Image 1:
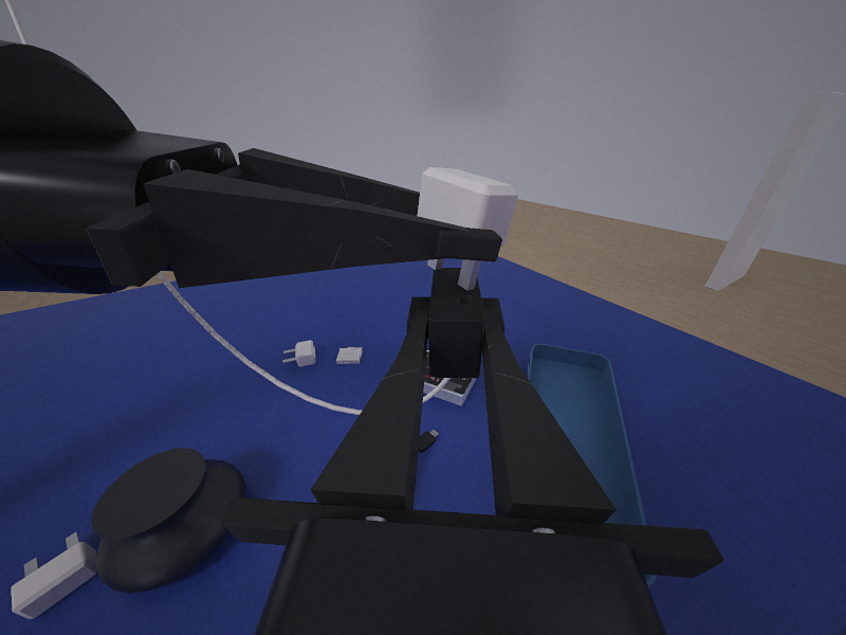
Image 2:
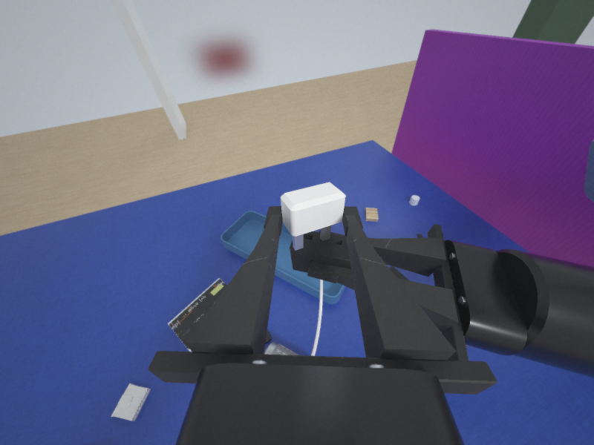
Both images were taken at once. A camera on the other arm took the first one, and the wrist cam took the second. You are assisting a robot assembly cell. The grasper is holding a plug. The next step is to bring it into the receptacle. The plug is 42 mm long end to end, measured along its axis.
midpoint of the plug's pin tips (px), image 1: [449, 277]
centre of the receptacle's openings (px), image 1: [464, 287]
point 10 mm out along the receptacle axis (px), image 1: [466, 265]
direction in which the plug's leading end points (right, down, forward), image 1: [-0.14, 0.82, 0.55]
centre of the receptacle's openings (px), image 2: [322, 239]
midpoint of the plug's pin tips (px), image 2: [311, 243]
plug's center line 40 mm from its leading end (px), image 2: [313, 195]
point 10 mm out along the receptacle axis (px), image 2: [322, 230]
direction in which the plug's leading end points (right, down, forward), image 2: [0.02, 0.77, 0.63]
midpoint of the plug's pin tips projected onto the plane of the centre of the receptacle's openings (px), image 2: [311, 244]
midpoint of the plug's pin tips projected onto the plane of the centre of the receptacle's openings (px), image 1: [449, 280]

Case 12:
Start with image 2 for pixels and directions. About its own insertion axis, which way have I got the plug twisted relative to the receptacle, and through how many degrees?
Counterclockwise, through 40 degrees.

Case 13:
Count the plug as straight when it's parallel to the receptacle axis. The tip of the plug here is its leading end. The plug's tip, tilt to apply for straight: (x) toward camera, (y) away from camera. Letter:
y

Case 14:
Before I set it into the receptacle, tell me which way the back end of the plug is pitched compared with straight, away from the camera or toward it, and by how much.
Away from the camera by 9°

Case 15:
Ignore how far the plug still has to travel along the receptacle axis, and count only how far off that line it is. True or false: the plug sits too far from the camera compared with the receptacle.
False

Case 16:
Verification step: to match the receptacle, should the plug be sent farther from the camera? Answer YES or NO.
YES

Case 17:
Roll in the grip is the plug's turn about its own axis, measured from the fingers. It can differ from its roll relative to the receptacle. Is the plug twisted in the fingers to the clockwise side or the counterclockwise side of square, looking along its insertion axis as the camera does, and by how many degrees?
the counterclockwise side, 27 degrees
